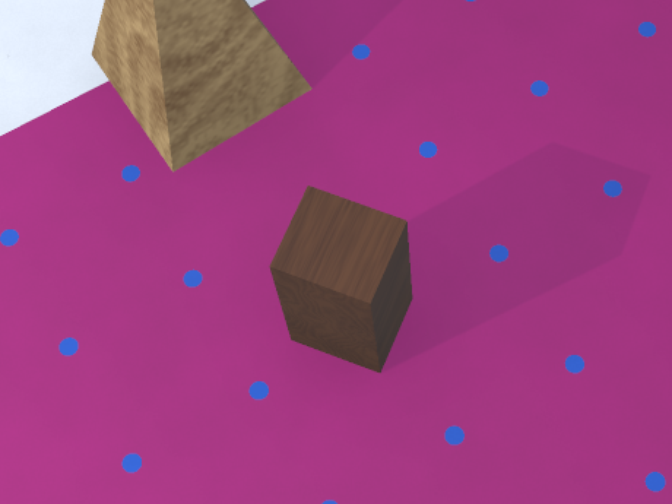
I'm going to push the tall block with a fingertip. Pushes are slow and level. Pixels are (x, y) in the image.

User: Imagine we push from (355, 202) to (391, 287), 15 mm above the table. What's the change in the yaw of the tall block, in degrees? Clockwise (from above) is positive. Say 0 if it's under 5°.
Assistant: 33

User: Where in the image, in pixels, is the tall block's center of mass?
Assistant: (345, 283)

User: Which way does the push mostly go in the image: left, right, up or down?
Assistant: down
